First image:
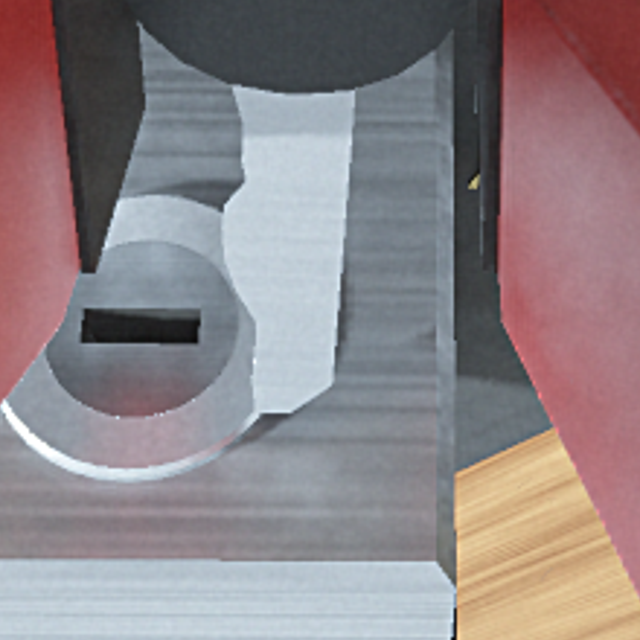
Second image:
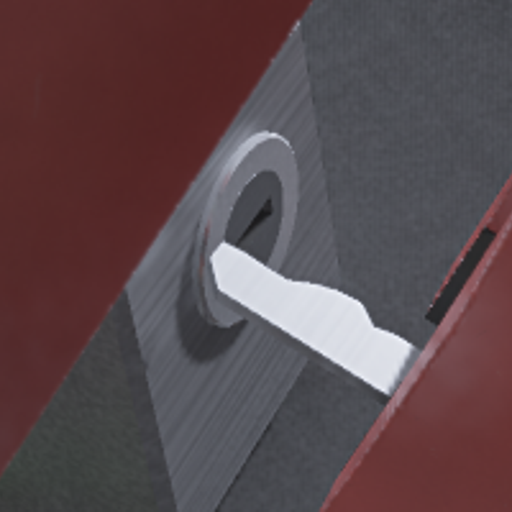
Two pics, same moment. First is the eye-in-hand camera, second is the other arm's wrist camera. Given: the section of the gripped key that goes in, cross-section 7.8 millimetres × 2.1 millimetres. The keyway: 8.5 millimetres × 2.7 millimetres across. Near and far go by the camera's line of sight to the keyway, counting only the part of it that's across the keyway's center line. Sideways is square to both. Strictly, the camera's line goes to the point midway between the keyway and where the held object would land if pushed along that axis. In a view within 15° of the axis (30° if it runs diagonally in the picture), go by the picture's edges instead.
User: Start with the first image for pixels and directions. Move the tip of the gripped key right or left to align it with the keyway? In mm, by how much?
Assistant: Left, 8 mm
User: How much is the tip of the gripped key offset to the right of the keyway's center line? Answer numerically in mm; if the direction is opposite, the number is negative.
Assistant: 8
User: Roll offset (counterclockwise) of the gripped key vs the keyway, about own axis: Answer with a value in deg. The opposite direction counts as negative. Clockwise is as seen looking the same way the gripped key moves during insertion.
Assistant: 0
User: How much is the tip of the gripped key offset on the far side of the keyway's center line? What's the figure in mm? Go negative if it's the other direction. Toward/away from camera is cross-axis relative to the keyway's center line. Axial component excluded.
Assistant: -9
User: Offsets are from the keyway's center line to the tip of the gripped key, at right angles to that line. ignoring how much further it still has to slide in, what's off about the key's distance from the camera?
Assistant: it's too close
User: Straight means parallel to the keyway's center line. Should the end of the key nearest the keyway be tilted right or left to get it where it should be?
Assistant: right
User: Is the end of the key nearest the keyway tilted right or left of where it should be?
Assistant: left
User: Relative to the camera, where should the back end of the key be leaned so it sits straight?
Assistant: Toward the camera
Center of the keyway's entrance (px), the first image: (140, 326)
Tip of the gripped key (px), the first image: (273, 401)
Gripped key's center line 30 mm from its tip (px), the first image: (291, 49)
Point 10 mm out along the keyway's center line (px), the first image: (123, 263)
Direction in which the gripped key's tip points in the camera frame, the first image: [-0.09, 0.81, 0.57]
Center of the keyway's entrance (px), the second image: (253, 229)
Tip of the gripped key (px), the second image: (215, 255)
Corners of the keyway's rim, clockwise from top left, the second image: (269, 195), (272, 212), (236, 264), (232, 247)
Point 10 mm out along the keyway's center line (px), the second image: (328, 248)
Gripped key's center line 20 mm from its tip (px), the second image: (366, 349)
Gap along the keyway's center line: 2 mm
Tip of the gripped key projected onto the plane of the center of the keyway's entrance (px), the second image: (200, 251)
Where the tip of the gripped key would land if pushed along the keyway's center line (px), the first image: (274, 412)
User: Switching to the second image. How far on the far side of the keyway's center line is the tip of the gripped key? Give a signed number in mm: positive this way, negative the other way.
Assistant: -11
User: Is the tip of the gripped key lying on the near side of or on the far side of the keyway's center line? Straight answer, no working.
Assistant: Near side
